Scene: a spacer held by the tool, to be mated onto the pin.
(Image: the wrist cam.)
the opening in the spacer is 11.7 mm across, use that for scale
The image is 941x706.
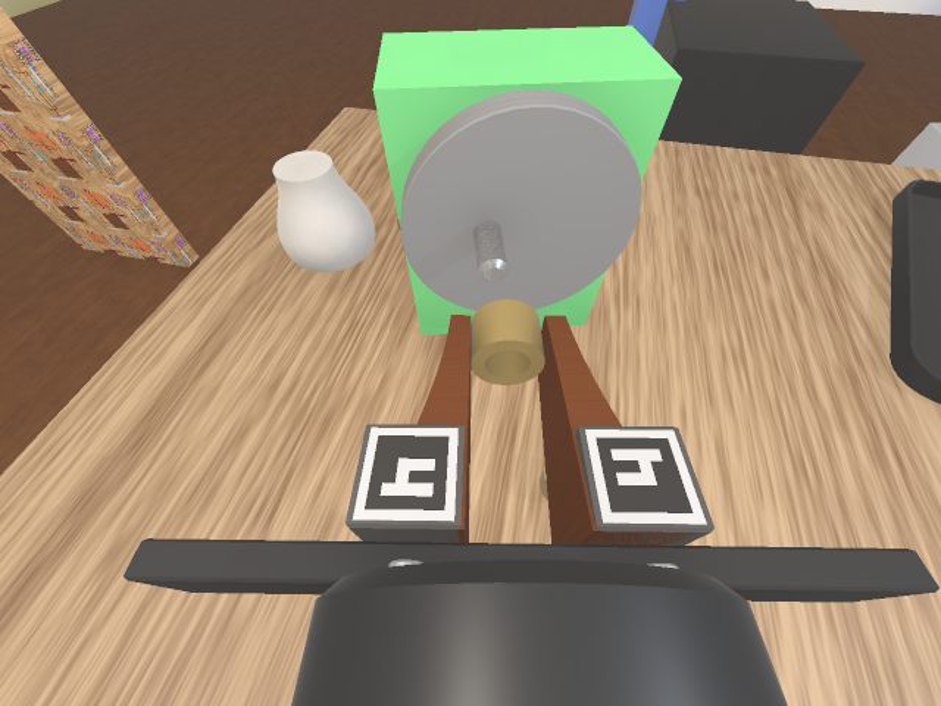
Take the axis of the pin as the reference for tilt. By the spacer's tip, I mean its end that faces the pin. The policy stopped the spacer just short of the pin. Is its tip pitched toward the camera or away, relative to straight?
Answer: Its tip is pitched away from the camera.
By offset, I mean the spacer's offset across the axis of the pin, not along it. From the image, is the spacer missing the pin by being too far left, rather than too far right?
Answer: No
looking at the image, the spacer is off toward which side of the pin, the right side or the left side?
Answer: the right side
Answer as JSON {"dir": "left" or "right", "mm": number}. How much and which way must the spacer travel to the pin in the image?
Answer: {"dir": "left", "mm": 1.3}
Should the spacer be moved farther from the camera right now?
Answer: Yes
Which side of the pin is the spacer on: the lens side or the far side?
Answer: the lens side
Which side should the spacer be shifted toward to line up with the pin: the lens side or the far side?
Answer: the far side
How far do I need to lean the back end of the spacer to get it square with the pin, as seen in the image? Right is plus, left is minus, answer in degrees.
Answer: 4°
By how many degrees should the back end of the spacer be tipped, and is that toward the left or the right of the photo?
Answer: 4°, toward the right.
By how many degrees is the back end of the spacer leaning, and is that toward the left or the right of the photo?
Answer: 4°, toward the left.
